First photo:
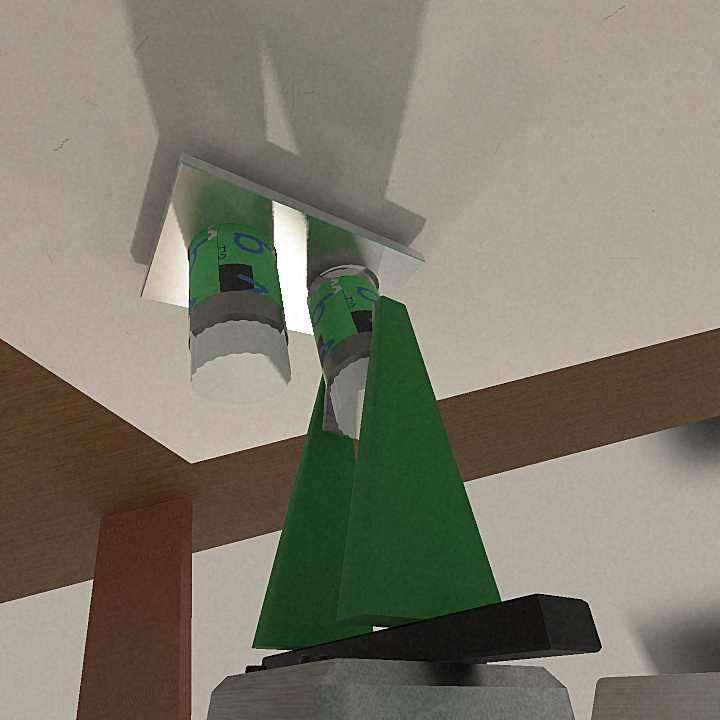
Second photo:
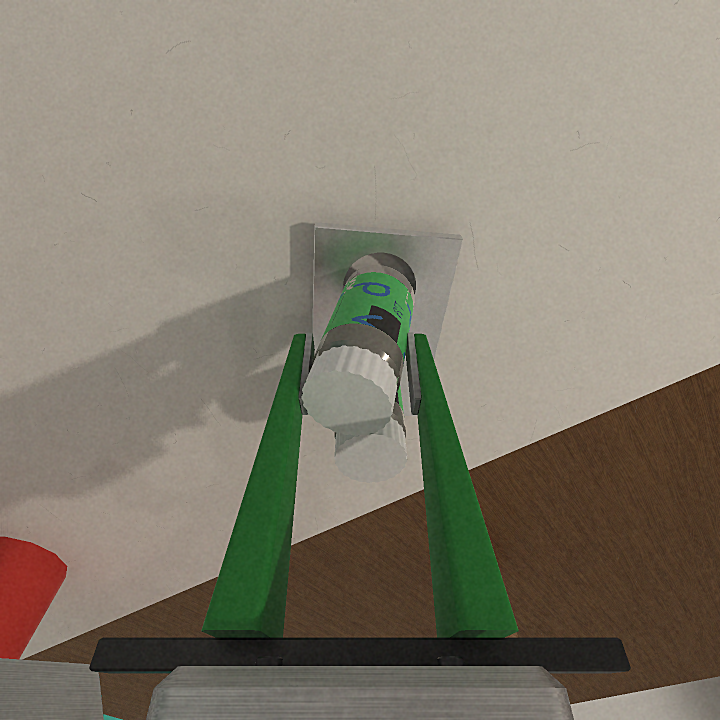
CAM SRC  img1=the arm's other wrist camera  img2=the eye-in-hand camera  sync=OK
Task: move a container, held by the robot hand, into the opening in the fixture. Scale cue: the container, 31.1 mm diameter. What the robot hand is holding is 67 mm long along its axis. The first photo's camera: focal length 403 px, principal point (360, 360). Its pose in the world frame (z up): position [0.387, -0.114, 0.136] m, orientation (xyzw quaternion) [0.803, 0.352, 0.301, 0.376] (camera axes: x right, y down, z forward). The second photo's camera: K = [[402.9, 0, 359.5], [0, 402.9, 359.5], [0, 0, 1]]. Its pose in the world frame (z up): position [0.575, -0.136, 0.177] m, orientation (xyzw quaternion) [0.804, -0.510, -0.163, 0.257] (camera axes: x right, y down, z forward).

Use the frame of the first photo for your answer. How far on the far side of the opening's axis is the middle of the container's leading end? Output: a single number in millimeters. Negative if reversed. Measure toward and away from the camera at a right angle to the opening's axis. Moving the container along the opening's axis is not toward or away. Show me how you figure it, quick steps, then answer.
The first photo: leading end at (341, 296), opening at (343, 292)
The second photo: leading end at (379, 295), opening at (379, 287)
Let g be the gap along the axis, d the offset away from the first photo's camera, and s the offset to the right in the first photo
s ≈ -1.6 mm
In the first photo it looks 1.4 mm out along the axis: 0.74 g + 0.67 d = 1.4
In the second photo it looks -0.3 mm across the axis (right is positive): 0.86 d - 0.51 s = -0.3
Solving: g = 3.1 mm, d = -1.3 mm
So: -1.3
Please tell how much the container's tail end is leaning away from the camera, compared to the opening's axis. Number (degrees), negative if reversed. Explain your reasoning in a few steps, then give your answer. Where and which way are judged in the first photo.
If it were straight, the container would be seen about 48° from end-on
It's seen about 36° from end-on
Its tail end leans 48 - 36 = 12° nearer to the camera, so its leading end points further from the camera
So: -12
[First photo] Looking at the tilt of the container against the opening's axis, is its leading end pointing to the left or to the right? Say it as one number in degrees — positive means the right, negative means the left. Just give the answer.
-3
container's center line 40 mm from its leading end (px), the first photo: (362, 356)
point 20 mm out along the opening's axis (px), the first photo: (353, 326)
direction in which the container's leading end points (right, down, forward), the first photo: [-0.23, -0.68, 0.70]
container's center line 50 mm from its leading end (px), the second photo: (357, 369)
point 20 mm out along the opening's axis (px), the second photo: (381, 309)
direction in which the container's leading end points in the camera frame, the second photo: [0.19, -0.64, 0.74]
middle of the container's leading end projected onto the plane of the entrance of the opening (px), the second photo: (379, 292)
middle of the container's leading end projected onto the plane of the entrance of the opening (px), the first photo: (340, 291)
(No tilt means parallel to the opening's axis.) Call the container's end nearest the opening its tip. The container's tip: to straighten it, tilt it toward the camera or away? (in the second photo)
Away, by 4°.
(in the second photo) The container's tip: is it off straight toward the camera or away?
Toward, by 4°.
